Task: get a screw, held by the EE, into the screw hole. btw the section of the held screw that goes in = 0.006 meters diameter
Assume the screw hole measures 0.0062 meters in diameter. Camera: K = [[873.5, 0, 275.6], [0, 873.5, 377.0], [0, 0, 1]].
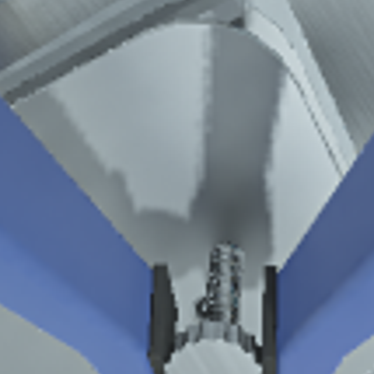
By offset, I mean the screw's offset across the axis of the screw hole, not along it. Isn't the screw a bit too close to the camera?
Yes

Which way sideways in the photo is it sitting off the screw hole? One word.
right

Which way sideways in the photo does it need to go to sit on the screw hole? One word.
left

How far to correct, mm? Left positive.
1.6 mm
